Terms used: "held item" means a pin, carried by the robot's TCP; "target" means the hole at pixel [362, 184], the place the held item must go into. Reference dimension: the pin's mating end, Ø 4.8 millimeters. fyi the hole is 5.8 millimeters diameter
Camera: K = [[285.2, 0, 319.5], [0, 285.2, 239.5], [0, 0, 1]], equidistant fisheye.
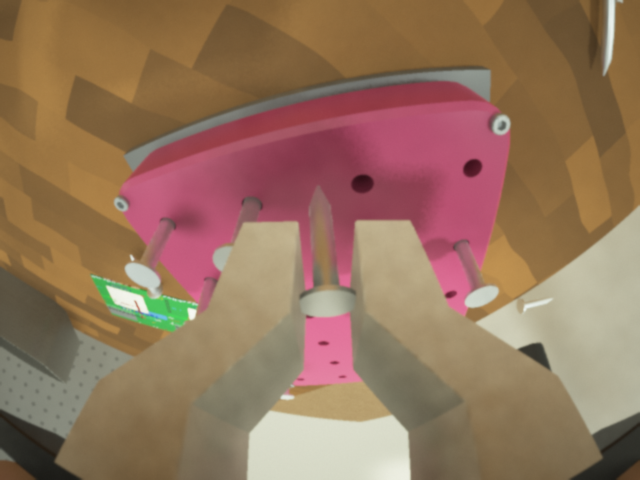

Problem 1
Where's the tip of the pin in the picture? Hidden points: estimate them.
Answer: (317, 186)

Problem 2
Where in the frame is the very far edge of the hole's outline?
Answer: (362, 193)

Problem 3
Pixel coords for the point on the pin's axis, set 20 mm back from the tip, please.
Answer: (323, 255)

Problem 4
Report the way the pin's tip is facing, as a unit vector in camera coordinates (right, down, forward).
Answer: [-0.06, -0.78, 0.62]

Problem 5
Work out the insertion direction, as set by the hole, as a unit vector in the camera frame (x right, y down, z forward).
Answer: [0.01, -0.71, 0.70]

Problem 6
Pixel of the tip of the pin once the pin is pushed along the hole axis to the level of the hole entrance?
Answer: (318, 180)

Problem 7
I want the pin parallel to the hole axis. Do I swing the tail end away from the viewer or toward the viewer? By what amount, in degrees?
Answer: 7 degrees toward

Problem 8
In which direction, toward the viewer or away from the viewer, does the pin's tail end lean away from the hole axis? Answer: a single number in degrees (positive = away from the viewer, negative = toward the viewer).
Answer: 7

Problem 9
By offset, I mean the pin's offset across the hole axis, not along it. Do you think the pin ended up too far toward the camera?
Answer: Yes

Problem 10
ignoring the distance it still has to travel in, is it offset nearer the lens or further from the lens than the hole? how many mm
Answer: nearer the lens, 2 mm

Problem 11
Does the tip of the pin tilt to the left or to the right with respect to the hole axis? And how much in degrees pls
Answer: 3 degrees left

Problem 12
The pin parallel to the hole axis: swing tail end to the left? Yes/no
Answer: yes

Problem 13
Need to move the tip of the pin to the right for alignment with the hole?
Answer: yes

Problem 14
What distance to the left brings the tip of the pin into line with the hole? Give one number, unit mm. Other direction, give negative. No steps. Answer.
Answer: -11
